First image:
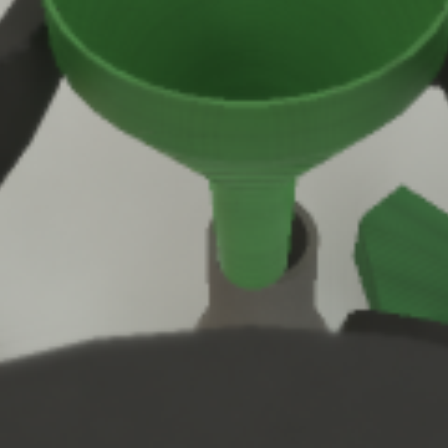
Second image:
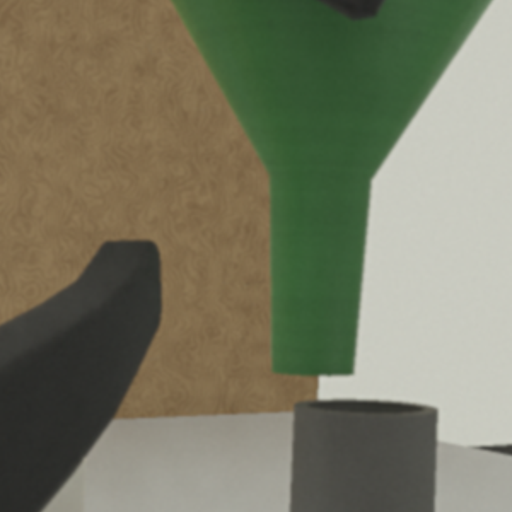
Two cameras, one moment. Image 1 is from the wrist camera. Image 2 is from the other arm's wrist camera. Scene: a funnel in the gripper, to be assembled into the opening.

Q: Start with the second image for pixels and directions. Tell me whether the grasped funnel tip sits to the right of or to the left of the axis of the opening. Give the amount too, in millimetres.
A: left, 7 mm
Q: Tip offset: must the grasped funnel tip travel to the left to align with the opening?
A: no
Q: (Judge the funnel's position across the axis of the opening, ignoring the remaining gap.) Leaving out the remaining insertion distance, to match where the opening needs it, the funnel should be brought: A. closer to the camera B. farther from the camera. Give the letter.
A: A
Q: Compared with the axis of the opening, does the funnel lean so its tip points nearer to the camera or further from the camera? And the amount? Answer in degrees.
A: nearer, 0.4°
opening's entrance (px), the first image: (262, 237)
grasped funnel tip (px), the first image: (253, 259)
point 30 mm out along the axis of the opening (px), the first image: (263, 123)
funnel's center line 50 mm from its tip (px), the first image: (251, 51)
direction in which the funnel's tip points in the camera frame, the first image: [0.00, 0.76, 0.64]
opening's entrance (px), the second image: (366, 406)
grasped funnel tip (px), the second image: (312, 373)
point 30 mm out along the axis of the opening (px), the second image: (374, 184)
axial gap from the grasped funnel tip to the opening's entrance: 4 mm
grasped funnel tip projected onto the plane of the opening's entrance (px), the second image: (311, 403)
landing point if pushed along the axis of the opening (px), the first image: (253, 273)
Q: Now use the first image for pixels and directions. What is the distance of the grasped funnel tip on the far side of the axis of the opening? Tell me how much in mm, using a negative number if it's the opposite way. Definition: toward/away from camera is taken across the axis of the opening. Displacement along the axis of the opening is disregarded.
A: -7
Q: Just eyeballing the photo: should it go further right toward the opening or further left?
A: It should go further right.
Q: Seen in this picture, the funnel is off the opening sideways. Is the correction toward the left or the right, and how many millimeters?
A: Toward the right, 2 mm
